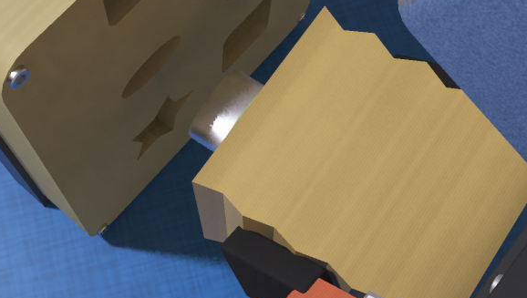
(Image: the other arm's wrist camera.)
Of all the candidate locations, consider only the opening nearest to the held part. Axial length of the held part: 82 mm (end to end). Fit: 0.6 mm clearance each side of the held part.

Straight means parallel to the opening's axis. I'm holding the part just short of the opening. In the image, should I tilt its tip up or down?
Up

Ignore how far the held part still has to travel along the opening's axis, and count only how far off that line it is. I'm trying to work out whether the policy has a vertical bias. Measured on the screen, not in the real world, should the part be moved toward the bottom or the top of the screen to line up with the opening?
Bottom

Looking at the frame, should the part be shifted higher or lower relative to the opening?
Lower

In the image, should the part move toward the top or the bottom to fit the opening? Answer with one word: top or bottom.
bottom

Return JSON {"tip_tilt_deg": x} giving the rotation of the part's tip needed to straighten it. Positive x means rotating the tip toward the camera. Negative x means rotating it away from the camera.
{"tip_tilt_deg": 1.5}

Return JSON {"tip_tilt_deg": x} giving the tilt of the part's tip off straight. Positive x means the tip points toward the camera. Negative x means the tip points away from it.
{"tip_tilt_deg": -1.5}
